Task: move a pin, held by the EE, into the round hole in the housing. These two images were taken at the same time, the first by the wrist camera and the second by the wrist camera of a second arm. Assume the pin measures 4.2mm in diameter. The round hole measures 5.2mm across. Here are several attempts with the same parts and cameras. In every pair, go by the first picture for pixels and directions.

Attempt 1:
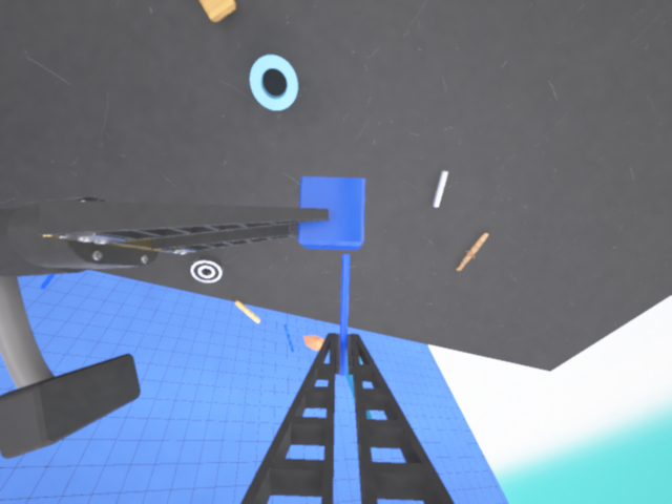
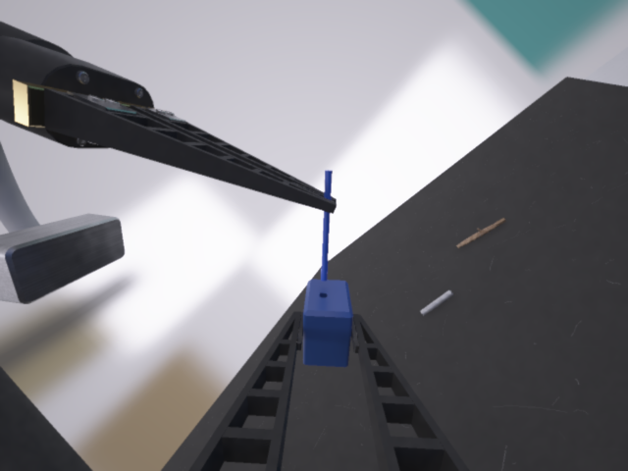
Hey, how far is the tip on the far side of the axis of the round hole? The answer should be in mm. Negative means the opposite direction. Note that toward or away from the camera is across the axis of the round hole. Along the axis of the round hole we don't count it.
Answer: 0
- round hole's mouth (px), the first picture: [328, 246]
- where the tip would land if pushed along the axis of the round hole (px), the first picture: [346, 247]
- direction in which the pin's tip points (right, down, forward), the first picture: [0.04, -1.00, 0.09]

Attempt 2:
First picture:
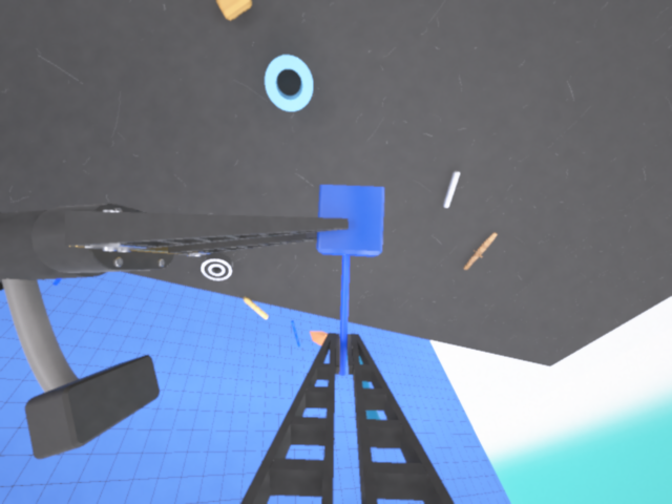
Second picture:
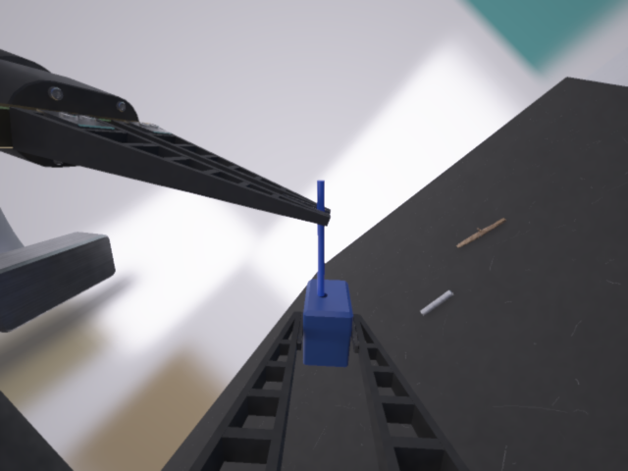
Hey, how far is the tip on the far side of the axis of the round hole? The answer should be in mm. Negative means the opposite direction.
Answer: -1
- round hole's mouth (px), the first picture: [346, 254]
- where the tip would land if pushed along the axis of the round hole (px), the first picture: [346, 254]
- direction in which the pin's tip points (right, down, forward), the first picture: [0.04, -1.00, 0.09]

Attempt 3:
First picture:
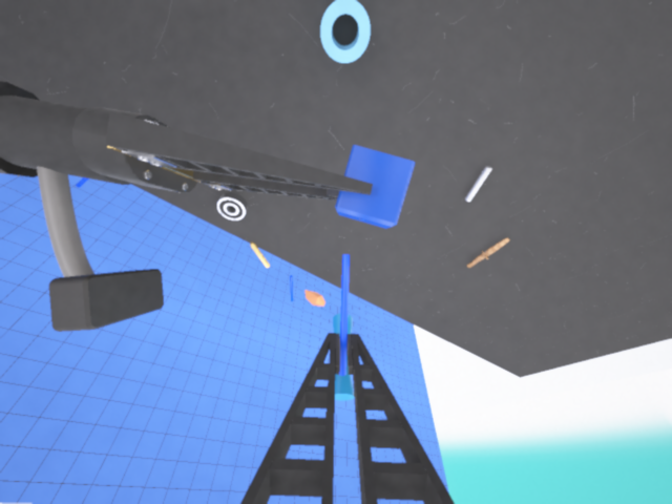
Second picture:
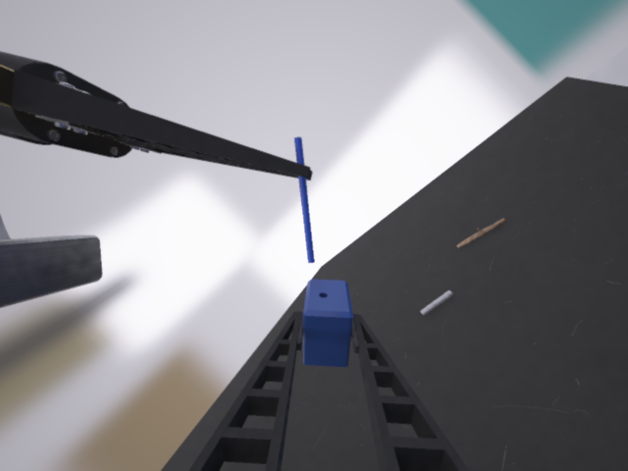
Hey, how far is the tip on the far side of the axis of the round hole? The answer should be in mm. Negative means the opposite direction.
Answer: -8
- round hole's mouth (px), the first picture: [361, 219]
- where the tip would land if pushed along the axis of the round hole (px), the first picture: [357, 217]
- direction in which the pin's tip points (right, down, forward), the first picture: [0.04, -1.00, 0.09]

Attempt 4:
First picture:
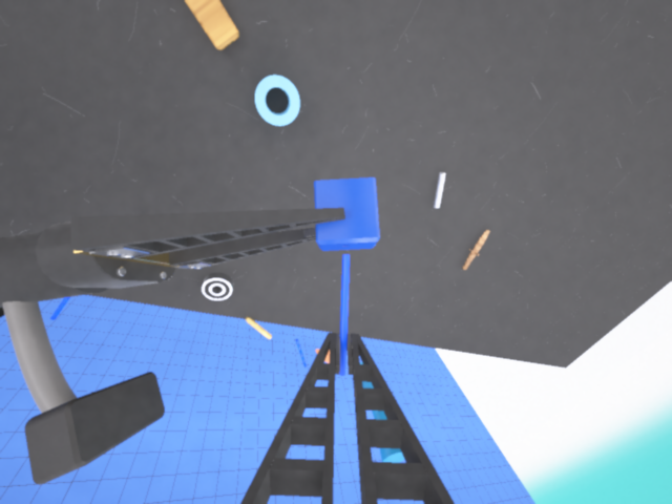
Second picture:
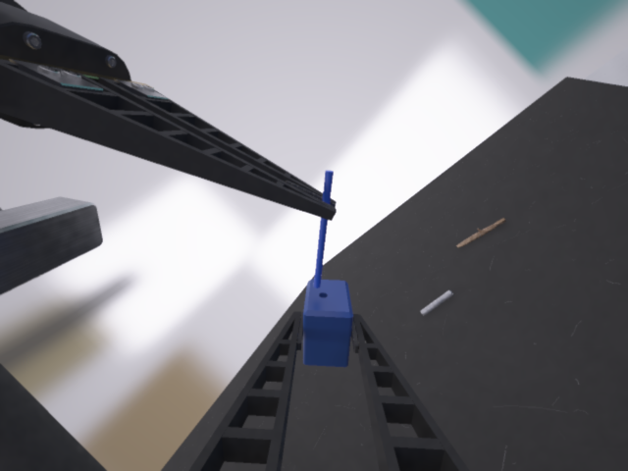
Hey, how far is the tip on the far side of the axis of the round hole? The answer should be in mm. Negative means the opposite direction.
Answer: -4
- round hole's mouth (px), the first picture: [345, 246]
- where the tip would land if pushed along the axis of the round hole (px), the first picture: [345, 244]
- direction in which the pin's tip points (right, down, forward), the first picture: [0.04, -1.00, 0.09]

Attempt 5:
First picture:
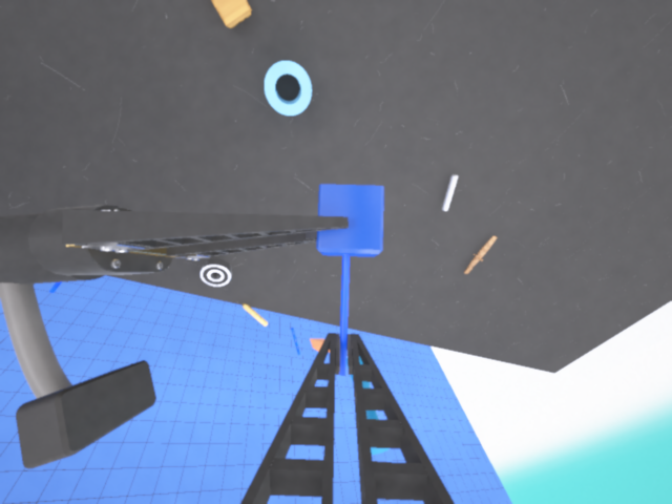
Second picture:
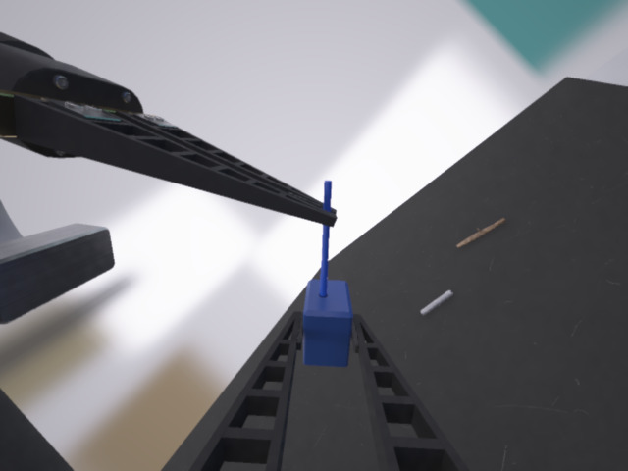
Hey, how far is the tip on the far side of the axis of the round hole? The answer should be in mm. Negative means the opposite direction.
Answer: 0
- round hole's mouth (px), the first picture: [346, 254]
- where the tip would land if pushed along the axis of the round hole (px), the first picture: [346, 254]
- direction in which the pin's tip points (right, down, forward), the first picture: [0.04, -1.00, 0.09]

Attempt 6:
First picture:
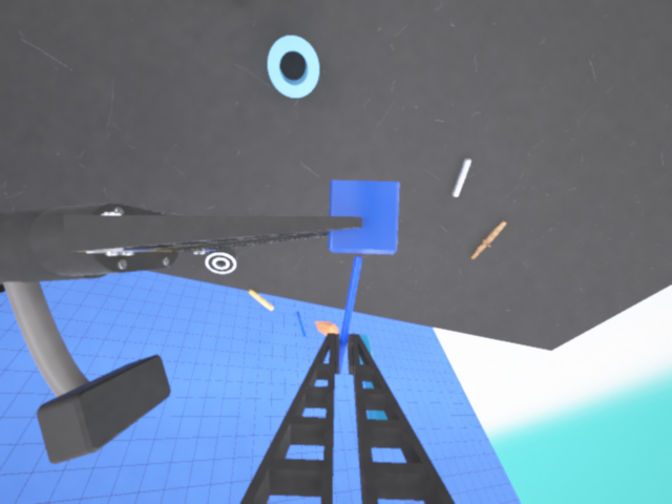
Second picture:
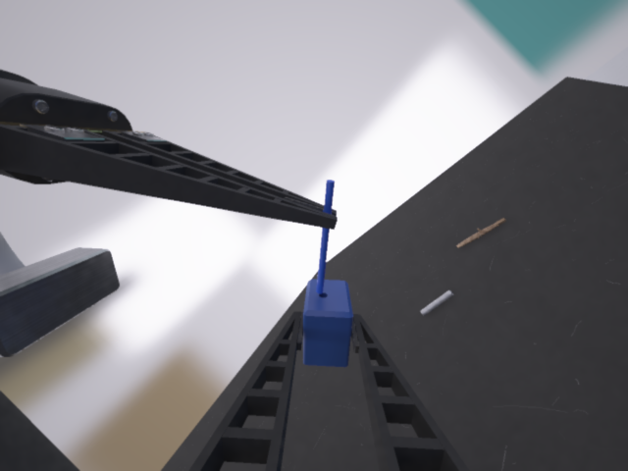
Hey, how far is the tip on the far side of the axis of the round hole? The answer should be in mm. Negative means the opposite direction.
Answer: -2
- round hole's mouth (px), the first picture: [358, 253]
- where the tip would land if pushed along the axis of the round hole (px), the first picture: [358, 253]
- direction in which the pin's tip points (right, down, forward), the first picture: [0.17, -0.98, -0.06]
